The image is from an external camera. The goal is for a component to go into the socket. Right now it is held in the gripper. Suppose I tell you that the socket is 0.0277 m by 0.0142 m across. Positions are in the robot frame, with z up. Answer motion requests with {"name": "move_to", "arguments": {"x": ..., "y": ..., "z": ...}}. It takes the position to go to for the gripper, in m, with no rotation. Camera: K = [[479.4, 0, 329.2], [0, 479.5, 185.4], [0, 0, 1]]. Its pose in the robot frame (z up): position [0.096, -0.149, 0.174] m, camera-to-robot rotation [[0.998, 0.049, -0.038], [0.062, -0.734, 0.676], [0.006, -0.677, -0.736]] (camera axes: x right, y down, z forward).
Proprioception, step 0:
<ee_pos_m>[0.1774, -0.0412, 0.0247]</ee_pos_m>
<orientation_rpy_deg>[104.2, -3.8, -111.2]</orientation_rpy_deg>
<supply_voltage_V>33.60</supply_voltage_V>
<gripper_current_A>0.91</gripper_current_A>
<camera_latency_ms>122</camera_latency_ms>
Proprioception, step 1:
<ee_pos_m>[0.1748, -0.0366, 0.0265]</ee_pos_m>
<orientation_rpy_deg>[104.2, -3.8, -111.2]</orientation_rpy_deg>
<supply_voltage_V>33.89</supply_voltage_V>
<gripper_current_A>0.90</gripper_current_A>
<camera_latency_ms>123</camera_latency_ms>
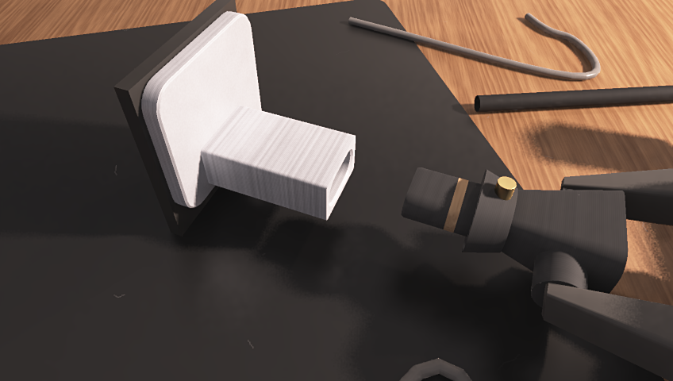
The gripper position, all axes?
[0.1748, -0.0366, 0.0265]
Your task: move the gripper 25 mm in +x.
{"name": "move_to", "arguments": {"x": 0.1998, "y": -0.0366, "z": 0.0265}}
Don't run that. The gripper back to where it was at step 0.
{"name": "move_to", "arguments": {"x": 0.1774, "y": -0.0412, "z": 0.0247}}
